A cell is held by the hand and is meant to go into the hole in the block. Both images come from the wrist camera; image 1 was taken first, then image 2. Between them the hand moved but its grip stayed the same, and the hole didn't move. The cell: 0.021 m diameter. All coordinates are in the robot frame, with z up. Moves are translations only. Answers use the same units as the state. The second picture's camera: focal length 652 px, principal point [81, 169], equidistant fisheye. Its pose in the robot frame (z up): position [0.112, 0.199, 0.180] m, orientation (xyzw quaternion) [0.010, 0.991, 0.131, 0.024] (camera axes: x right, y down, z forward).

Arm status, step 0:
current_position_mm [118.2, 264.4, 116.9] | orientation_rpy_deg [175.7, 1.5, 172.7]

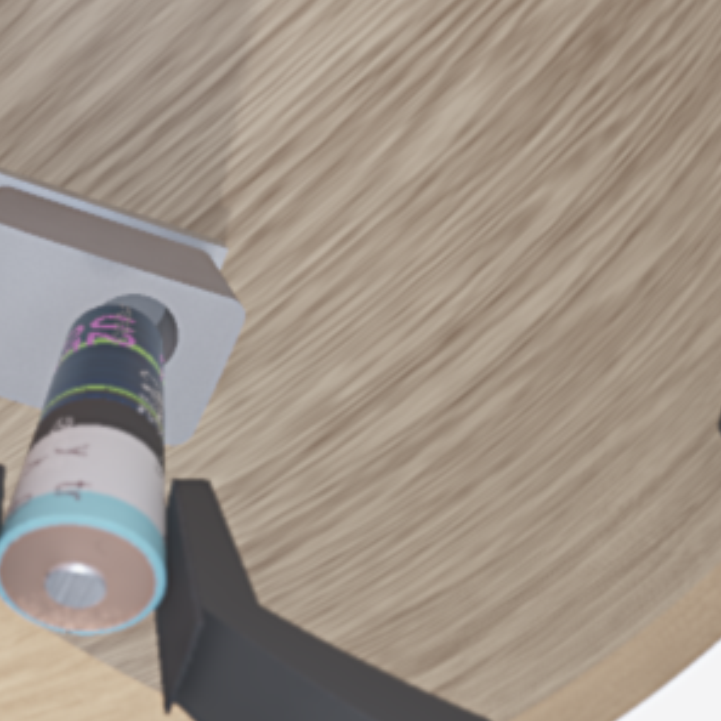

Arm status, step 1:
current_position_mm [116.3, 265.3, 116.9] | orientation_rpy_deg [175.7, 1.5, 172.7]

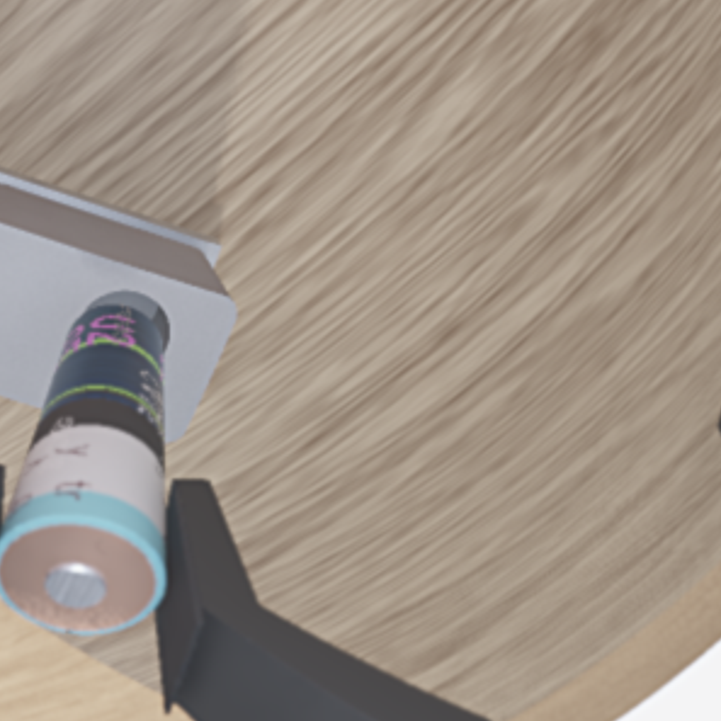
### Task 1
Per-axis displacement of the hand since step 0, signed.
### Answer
[-1.9, 0.9, 0.0]
